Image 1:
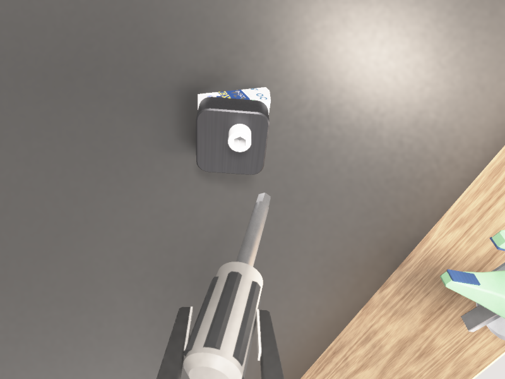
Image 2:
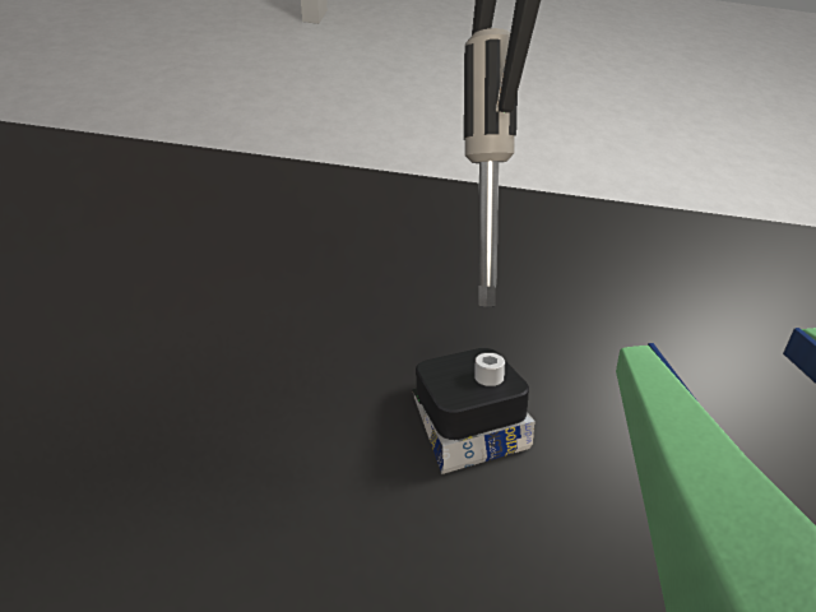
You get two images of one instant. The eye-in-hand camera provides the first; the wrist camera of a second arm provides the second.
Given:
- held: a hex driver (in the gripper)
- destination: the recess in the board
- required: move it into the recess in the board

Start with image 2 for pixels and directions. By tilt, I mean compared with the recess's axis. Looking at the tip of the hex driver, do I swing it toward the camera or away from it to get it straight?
Away
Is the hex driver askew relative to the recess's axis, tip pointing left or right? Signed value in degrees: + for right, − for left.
1
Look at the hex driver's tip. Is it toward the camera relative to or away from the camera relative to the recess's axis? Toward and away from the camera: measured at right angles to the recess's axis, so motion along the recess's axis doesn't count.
toward
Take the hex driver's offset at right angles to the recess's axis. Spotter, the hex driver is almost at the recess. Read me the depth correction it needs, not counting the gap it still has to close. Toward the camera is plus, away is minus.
-19.5 mm
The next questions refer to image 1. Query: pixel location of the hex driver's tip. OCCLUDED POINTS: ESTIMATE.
[264, 197]
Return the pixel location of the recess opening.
[239, 142]
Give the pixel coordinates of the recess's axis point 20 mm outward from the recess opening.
[239, 159]
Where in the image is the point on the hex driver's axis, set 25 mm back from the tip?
[256, 222]
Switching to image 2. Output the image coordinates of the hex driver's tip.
[487, 305]
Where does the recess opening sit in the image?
[489, 360]
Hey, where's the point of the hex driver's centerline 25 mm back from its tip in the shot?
[487, 251]
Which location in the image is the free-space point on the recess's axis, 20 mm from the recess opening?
[491, 328]
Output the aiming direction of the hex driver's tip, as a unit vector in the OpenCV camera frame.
[0.03, 0.97, 0.23]
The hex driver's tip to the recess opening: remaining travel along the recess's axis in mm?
42.7 mm
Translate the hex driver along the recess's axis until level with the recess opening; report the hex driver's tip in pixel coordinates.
[484, 381]
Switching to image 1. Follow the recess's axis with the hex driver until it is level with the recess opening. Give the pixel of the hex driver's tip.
[261, 157]
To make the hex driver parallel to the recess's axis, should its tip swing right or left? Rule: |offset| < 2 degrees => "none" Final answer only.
left
